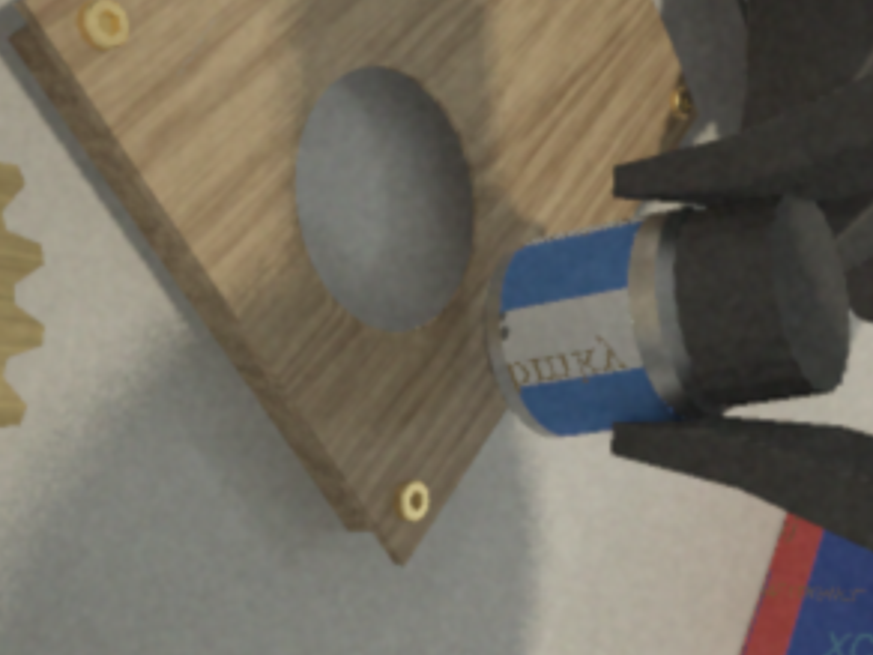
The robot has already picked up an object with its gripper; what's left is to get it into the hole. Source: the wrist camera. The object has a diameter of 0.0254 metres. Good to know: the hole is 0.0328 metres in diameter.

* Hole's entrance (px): [400, 198]
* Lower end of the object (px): [531, 341]
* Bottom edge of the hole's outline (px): [411, 331]
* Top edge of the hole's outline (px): [388, 65]
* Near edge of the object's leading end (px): [484, 348]
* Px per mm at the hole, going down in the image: 8.2
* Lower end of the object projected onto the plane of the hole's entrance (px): [473, 343]
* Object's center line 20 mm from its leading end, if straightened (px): [666, 334]
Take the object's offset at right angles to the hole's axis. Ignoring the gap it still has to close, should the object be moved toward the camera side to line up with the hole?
Yes
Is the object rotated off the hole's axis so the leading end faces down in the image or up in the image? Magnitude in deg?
6° down
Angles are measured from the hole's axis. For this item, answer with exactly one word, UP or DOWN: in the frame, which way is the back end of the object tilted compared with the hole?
UP
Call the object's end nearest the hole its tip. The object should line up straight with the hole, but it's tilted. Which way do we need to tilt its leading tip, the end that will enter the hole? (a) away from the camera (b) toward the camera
a
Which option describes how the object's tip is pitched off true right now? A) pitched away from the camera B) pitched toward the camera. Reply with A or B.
B
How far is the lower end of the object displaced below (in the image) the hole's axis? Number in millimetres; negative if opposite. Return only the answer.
19
